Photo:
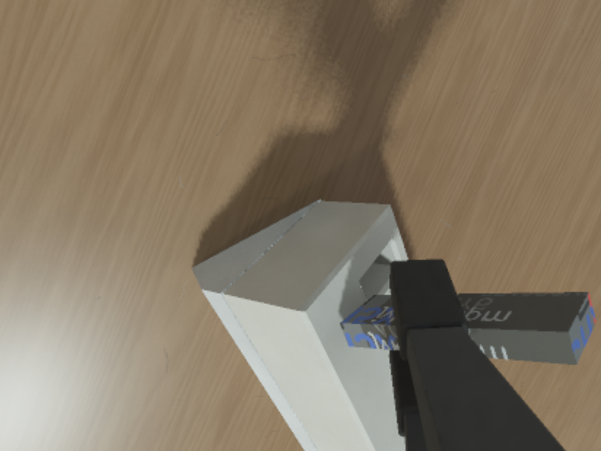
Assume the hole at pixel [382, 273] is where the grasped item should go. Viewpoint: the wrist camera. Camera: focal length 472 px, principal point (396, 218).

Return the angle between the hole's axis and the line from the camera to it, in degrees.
56.8

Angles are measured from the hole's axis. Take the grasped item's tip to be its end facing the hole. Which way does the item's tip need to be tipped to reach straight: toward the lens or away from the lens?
Toward the lens, by 8.9°.

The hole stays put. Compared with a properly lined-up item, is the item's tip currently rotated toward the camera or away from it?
The tip is rotated 8.9° away from the camera.

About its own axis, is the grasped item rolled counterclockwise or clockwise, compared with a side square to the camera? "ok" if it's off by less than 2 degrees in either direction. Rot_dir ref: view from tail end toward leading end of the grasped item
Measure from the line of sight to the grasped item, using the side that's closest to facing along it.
counterclockwise

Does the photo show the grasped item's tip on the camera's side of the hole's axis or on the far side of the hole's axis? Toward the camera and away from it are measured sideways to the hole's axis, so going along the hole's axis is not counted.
camera's side

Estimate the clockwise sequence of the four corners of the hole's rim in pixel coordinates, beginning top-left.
(392, 241), (401, 266), (372, 306), (362, 281)

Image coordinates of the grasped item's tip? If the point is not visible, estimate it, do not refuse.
(361, 319)

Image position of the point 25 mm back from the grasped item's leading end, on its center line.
(425, 321)

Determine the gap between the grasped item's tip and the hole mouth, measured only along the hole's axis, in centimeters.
0.30

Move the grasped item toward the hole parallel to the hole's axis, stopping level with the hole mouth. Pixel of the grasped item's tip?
(354, 318)

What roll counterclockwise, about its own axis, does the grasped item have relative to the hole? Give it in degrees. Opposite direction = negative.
-13.6

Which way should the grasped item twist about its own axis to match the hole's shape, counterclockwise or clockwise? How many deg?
13.6 degrees counterclockwise

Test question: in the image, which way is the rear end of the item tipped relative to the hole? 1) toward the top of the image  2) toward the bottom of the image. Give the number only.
1

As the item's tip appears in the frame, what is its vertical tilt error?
Tip tilted down
